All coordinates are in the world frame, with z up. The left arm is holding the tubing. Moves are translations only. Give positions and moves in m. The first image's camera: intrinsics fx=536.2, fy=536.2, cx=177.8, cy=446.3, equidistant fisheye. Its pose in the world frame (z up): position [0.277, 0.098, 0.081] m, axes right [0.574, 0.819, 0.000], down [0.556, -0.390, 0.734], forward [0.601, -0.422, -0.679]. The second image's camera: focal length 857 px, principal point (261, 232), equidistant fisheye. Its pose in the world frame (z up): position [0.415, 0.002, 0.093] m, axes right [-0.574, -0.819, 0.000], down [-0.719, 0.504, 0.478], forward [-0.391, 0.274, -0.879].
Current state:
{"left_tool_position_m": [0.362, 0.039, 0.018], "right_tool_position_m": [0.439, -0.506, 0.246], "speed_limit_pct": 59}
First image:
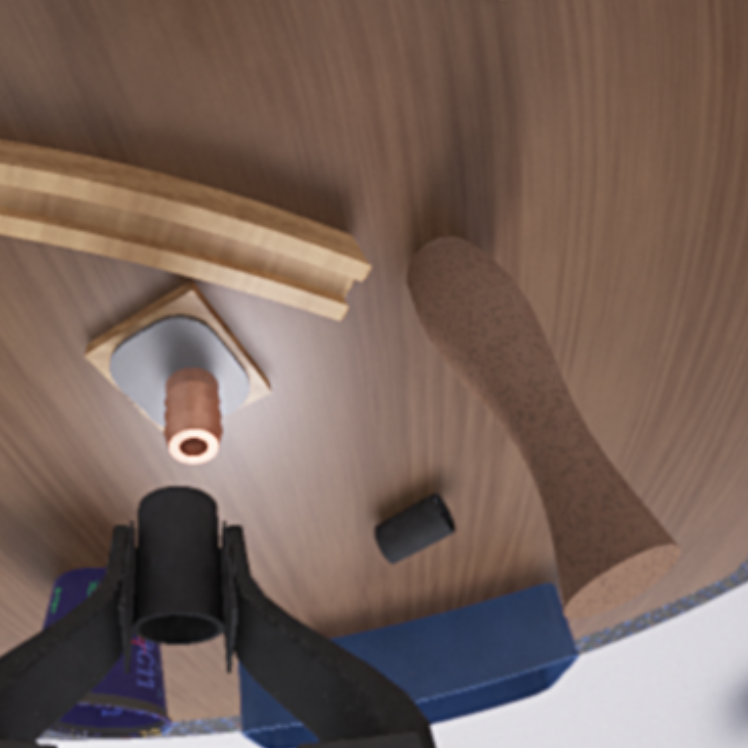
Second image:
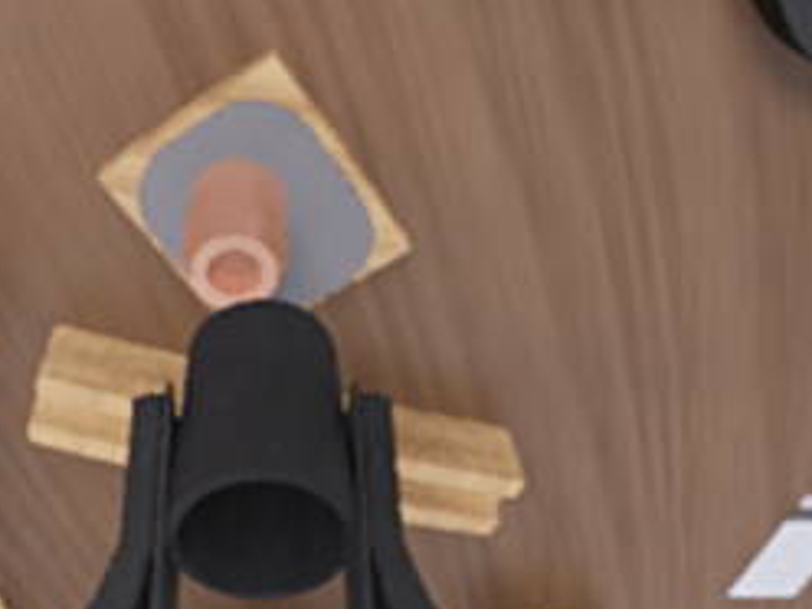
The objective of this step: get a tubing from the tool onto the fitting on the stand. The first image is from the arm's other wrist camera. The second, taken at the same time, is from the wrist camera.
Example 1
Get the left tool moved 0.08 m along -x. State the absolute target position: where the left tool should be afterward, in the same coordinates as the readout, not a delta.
[0.282, 0.039, 0.018]
